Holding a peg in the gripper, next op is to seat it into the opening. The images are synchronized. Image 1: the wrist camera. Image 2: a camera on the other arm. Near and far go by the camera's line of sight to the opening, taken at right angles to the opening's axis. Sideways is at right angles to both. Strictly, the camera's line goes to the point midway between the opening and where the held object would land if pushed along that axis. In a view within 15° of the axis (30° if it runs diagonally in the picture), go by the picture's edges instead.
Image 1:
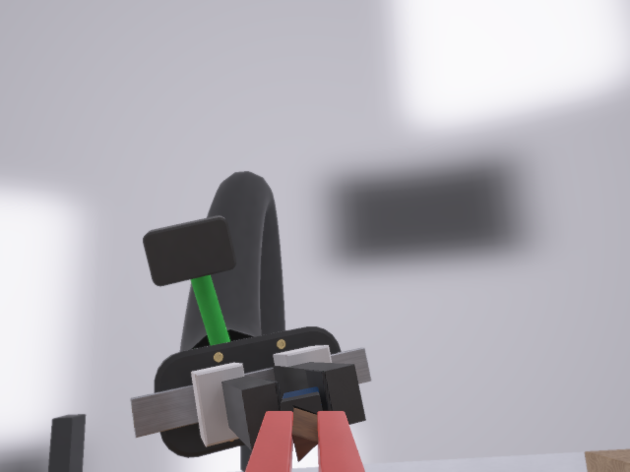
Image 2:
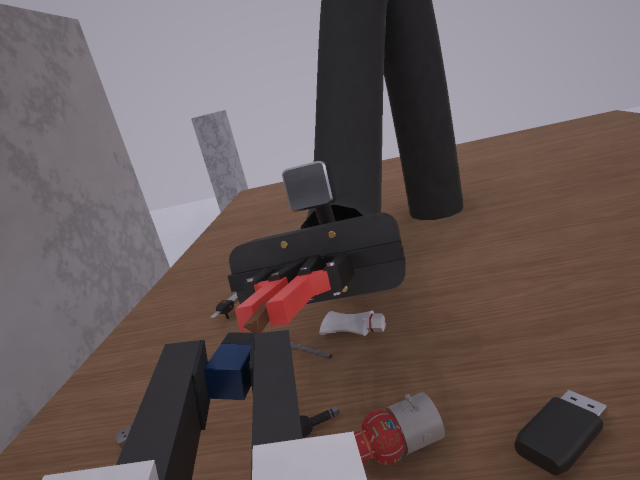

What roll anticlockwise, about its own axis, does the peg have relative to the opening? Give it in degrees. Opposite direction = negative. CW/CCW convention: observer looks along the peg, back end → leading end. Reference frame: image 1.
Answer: 2
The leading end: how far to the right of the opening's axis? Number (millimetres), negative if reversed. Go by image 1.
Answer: 0
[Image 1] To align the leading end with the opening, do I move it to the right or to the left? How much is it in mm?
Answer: 0 mm
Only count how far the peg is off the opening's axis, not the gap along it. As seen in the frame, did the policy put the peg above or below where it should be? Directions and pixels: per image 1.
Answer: Above
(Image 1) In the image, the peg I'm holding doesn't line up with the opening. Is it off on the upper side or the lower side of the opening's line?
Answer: upper
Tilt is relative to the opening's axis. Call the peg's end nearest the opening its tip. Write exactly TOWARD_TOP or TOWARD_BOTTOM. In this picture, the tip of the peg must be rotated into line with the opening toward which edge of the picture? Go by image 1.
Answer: TOWARD_BOTTOM
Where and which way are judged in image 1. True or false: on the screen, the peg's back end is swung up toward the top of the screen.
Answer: False
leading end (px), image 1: [303, 418]
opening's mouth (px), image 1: [303, 417]
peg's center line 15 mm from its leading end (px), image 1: [303, 432]
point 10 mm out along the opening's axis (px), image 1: [302, 423]
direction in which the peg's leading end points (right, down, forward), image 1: [0.00, 0.10, 1.00]
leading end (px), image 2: [253, 327]
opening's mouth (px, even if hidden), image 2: [245, 346]
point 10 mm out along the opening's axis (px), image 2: [253, 333]
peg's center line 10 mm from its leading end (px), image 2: [260, 317]
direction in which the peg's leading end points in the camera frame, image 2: [-0.17, 0.23, -0.96]
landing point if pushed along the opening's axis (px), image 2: [243, 342]
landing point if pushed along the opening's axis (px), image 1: [304, 411]
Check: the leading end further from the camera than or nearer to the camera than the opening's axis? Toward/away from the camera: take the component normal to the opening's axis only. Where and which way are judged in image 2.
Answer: nearer
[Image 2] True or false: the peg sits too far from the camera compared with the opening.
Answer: False
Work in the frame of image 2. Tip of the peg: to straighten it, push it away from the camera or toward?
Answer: Away
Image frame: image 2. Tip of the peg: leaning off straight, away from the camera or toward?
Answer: Toward
